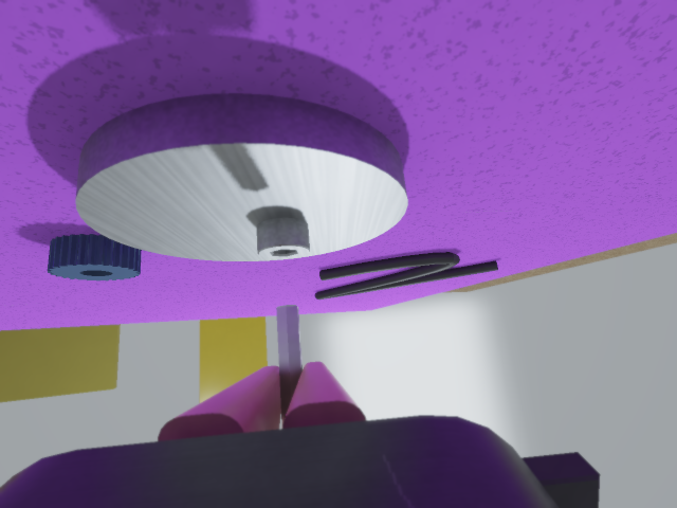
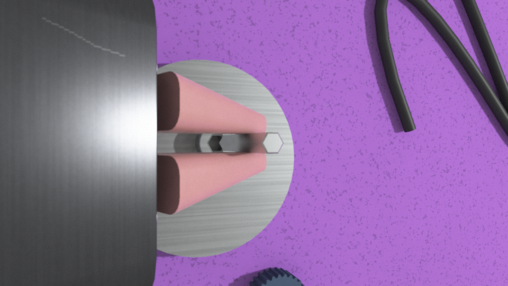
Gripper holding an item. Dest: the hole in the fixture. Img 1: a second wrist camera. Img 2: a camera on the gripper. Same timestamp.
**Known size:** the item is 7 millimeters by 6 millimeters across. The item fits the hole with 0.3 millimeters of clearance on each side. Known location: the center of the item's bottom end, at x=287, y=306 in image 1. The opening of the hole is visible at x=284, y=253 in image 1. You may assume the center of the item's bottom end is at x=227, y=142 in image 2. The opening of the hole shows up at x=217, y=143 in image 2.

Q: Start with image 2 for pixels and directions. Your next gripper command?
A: It's lined up and straight, so guide it straight in.
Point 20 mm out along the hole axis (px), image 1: x=287, y=319
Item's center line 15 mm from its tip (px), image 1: x=290, y=359
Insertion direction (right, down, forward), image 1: [-0.09, -0.96, 0.25]
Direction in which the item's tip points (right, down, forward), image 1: [-0.09, -0.96, 0.25]
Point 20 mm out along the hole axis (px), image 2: x=230, y=143
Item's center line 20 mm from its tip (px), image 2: x=244, y=142
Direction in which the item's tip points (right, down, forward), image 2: [-0.35, 0.00, 0.94]
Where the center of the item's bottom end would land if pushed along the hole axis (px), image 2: x=216, y=143
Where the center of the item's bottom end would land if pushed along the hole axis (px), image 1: x=284, y=252

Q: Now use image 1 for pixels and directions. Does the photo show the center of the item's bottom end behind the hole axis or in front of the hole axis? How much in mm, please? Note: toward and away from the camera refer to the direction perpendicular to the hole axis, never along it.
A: 0.2 mm in front

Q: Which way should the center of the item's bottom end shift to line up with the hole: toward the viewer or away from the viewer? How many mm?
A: 0.2 mm away
